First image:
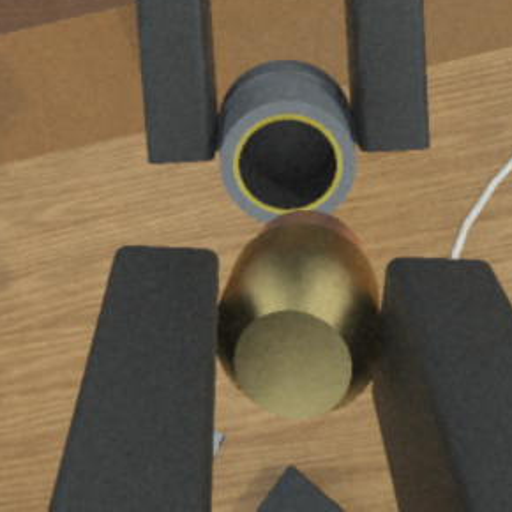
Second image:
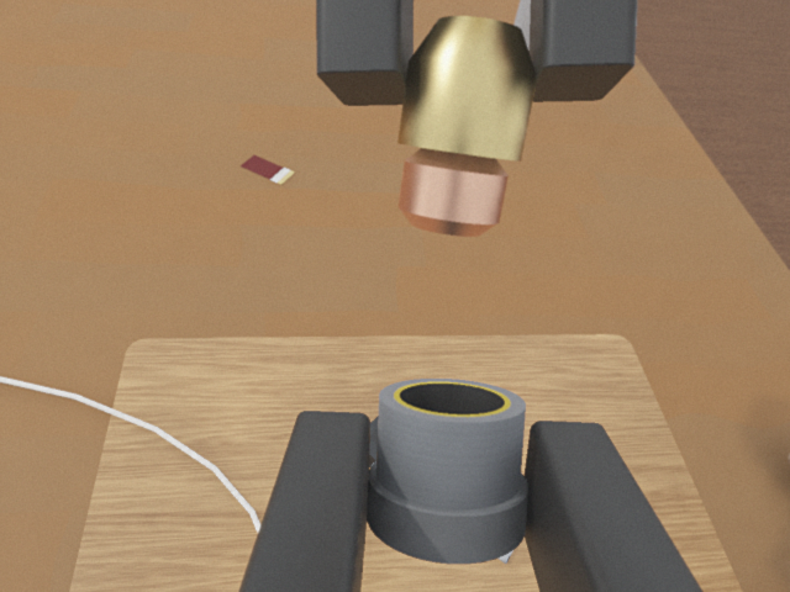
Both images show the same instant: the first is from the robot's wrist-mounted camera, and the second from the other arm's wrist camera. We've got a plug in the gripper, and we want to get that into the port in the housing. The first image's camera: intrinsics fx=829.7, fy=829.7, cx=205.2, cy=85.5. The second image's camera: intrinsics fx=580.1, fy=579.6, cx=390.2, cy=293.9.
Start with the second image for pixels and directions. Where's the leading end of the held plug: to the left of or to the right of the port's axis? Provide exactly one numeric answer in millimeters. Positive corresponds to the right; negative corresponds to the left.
-3
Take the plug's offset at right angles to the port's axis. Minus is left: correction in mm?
3 mm
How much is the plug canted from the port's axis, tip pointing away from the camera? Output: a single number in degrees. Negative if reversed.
+8
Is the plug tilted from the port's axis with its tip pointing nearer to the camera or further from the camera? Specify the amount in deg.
further, 8°
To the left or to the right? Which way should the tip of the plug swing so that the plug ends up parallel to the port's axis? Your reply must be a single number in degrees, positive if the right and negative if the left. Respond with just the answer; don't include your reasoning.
+7
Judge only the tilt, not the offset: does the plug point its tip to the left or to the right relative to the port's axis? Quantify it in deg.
left, 7°
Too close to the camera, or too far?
Too far.
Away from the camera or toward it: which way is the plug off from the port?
away
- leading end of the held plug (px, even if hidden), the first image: (308, 259)
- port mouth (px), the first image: (287, 165)
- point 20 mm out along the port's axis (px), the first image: (290, 210)
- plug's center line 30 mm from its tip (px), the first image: (295, 346)
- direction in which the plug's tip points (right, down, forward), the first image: [0.18, -0.17, 0.97]
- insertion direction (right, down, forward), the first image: [0.07, -0.31, 0.95]
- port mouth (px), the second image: (451, 397)
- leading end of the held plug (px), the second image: (446, 229)
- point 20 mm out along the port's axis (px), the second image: (457, 291)
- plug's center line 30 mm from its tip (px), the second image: (474, 57)
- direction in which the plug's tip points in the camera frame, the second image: [-0.14, 0.95, 0.26]
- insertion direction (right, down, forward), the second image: [-0.04, 0.99, 0.12]
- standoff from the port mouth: 31 mm
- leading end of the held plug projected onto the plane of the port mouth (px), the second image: (437, 391)
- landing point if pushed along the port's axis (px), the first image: (300, 180)
